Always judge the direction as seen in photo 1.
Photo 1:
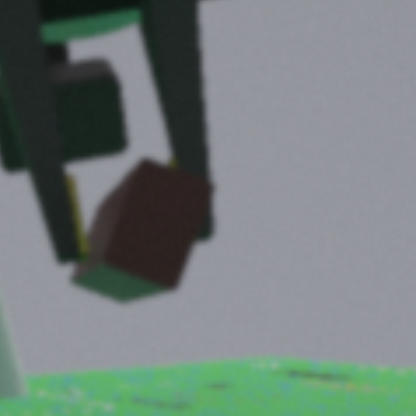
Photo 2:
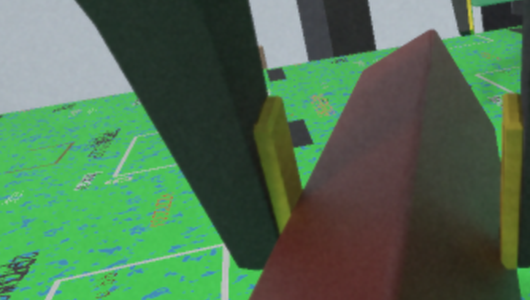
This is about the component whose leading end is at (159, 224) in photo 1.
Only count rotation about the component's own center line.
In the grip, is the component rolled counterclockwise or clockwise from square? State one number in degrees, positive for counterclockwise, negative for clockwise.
-30.0

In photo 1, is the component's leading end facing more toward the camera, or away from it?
toward
